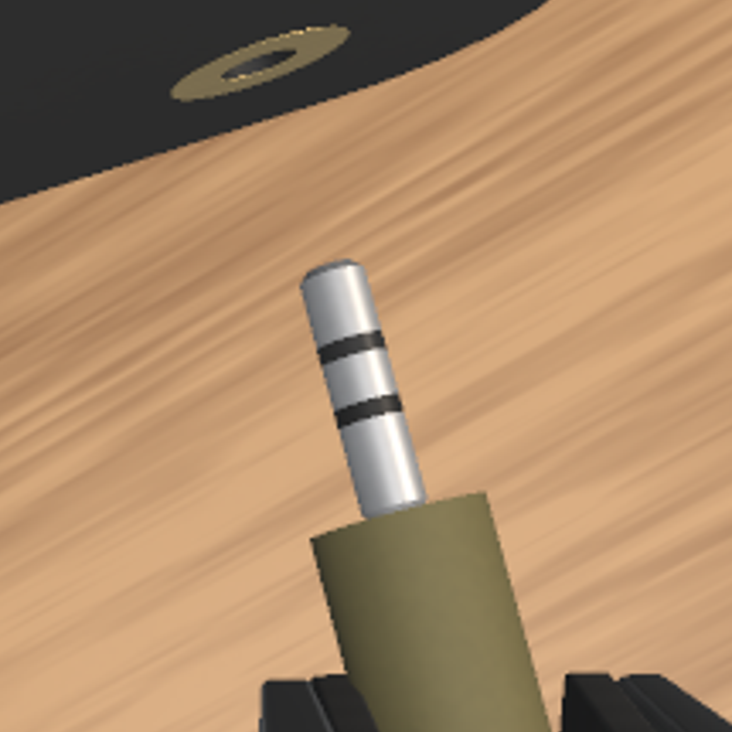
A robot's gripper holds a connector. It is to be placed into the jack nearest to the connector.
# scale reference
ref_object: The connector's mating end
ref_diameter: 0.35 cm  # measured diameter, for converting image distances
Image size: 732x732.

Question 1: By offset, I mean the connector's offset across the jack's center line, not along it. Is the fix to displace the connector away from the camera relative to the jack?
No
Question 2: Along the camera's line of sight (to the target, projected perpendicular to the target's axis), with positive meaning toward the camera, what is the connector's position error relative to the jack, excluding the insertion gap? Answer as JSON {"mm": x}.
{"mm": -4.9}
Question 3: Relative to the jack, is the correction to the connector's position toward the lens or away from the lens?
Toward the lens
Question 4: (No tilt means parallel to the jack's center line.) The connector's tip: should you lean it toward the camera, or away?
toward
